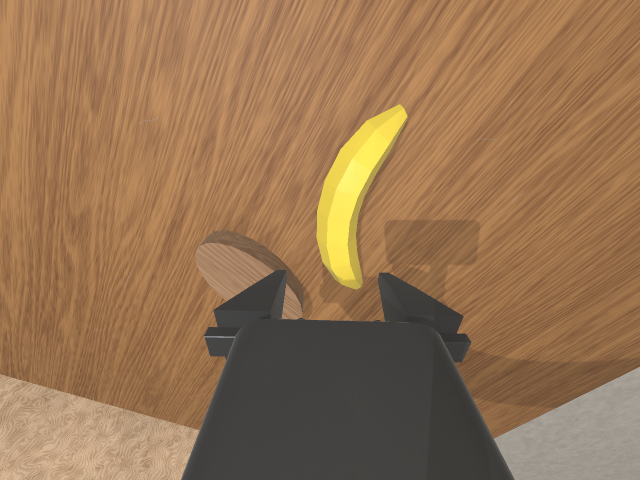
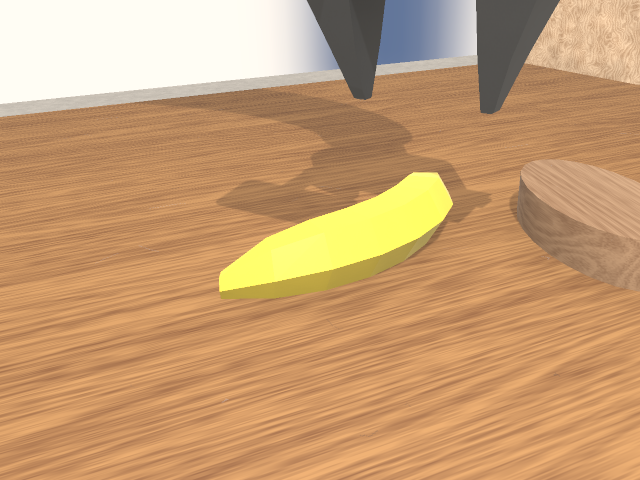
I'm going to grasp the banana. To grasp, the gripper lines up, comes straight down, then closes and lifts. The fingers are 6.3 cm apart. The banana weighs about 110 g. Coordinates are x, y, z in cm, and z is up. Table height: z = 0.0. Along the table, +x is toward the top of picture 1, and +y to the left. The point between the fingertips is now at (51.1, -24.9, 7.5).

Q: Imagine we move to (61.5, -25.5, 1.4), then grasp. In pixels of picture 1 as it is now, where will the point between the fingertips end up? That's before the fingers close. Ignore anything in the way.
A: (341, 103)

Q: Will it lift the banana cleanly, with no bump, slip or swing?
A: No
